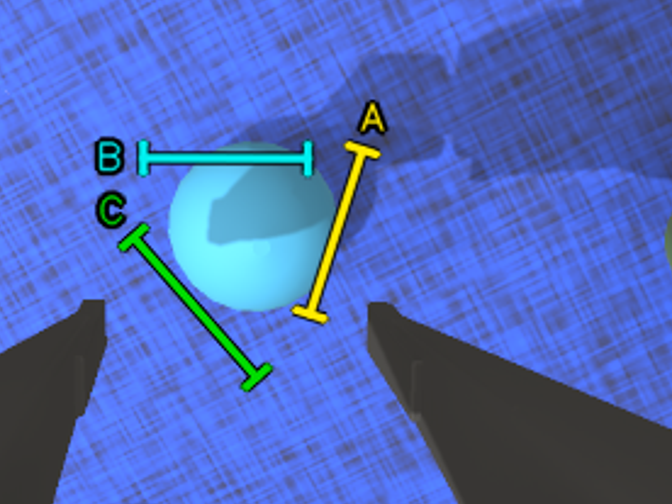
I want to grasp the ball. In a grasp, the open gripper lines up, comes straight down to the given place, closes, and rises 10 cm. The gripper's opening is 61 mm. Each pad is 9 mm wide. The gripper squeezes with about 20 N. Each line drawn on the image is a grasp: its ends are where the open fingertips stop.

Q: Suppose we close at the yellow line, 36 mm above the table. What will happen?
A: A finger catches its edge, and pushes it aside.
